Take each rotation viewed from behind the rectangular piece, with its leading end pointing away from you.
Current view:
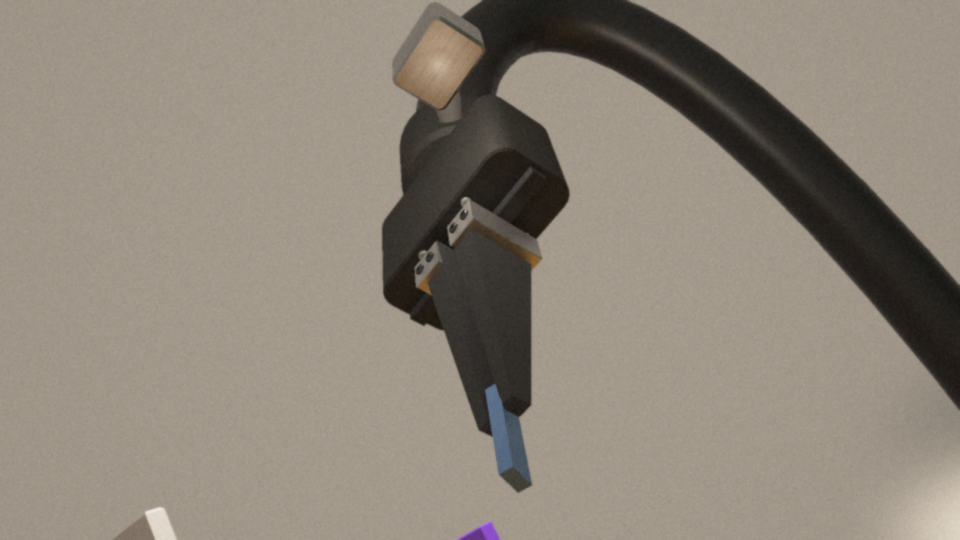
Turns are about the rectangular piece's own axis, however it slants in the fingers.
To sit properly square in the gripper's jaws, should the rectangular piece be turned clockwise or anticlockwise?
clockwise
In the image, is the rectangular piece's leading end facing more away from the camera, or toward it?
toward
